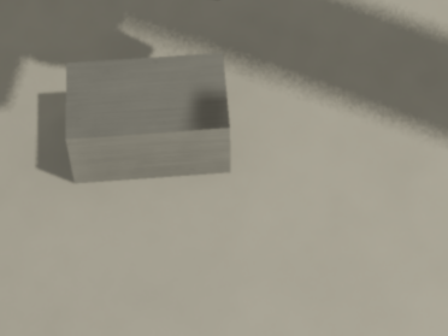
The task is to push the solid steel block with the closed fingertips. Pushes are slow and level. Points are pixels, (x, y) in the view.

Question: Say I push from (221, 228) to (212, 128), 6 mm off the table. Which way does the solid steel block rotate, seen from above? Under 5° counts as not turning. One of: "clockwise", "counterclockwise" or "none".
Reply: counterclockwise
